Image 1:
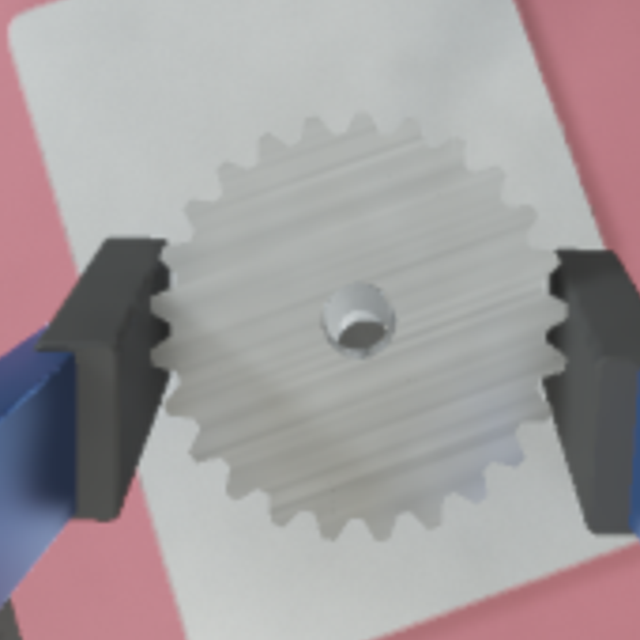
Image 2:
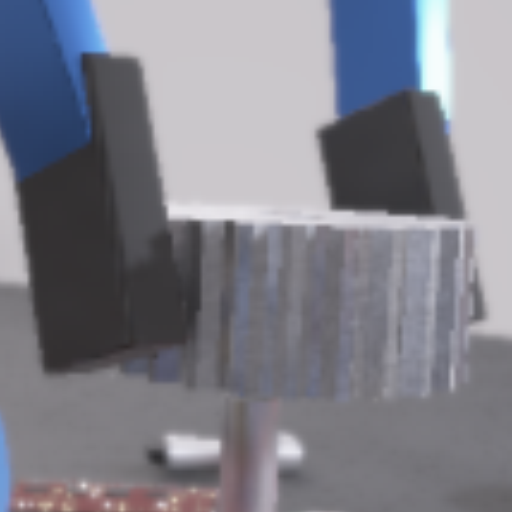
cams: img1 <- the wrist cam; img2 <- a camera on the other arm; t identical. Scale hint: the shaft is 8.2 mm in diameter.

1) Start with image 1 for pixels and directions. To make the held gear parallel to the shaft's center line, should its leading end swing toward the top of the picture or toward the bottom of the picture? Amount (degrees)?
0°
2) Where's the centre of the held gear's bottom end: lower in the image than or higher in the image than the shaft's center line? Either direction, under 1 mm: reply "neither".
Higher
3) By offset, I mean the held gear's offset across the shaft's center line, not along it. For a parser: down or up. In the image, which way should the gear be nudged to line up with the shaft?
down
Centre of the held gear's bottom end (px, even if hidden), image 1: x=357, y=316
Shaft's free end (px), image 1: x=365, y=350
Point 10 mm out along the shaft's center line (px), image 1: x=366, y=354
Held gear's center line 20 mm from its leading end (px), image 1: x=359, y=320
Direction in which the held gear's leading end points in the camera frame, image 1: [-0.01, 0.18, 0.98]
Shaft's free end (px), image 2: x=252, y=395
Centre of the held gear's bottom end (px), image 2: x=283, y=364
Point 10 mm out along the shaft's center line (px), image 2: x=256, y=324
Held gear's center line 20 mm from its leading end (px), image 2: x=291, y=218
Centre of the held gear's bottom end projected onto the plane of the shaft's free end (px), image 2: x=281, y=400
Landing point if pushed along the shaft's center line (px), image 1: x=357, y=315
